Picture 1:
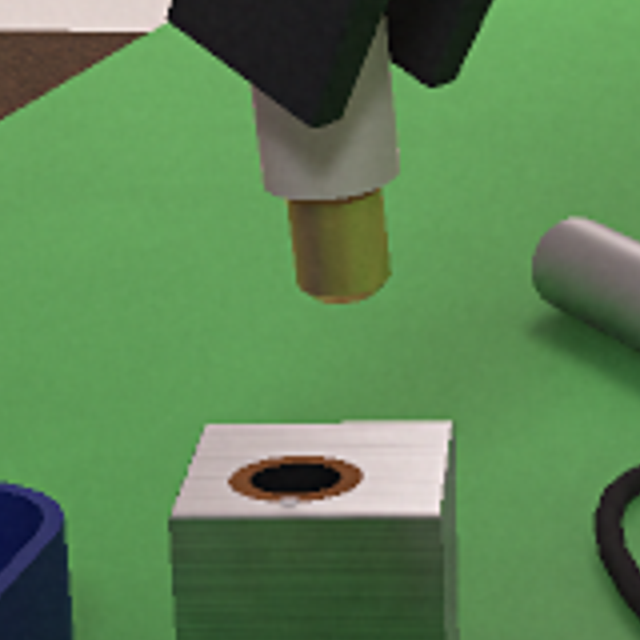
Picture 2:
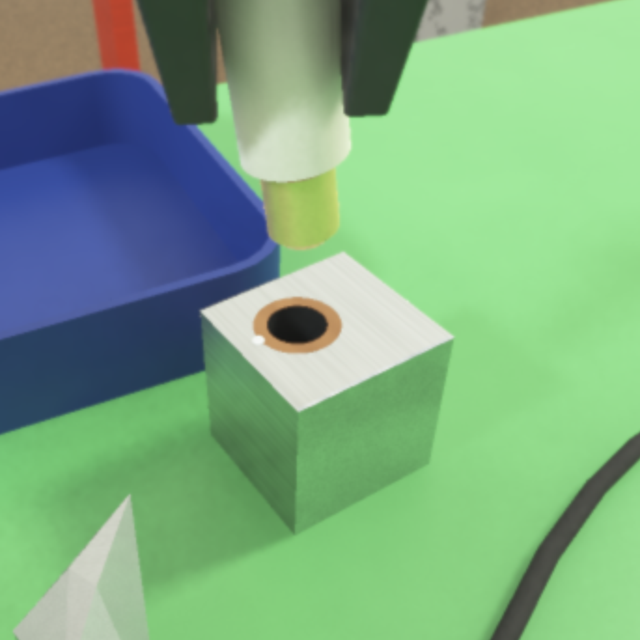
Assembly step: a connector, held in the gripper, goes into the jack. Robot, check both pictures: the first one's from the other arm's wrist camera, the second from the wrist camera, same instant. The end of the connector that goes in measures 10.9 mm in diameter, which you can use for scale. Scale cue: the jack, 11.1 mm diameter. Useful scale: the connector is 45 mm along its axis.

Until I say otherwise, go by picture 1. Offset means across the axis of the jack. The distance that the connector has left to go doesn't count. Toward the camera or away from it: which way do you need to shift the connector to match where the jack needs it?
Away

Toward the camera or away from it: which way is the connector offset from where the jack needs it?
Toward

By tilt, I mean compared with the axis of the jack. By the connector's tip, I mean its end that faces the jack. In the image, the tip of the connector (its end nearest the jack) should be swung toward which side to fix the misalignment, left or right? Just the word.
left

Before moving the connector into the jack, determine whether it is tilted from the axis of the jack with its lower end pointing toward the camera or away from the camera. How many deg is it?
away, 5.6°

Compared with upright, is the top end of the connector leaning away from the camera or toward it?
toward
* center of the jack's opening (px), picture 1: (295, 478)
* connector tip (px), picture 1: (345, 291)
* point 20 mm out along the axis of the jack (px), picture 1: (288, 318)
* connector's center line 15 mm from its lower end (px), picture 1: (330, 167)
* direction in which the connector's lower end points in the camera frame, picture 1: [0.13, 0.88, 0.45]
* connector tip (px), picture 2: (304, 235)
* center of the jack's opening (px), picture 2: (297, 324)
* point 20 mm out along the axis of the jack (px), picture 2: (299, 229)
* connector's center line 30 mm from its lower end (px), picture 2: (281, 38)
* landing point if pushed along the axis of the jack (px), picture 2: (301, 354)
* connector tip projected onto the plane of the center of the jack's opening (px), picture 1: (352, 490)

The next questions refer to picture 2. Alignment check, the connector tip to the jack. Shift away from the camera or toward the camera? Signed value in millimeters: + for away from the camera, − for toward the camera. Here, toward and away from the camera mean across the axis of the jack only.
8.2

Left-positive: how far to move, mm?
0.9 mm
